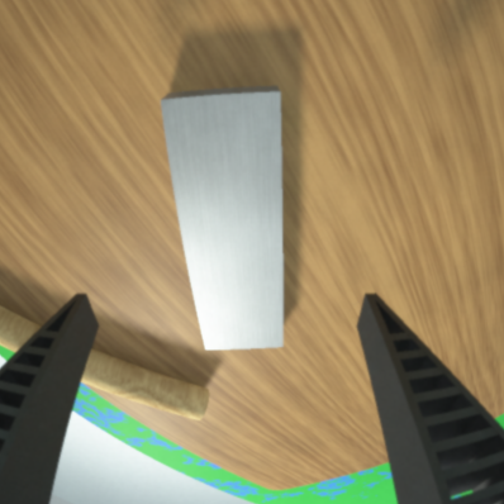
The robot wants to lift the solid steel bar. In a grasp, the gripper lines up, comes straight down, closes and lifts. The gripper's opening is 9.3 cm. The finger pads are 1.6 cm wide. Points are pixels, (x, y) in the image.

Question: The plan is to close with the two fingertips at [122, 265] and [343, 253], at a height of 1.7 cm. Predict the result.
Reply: The fingers miss it, and close on air.
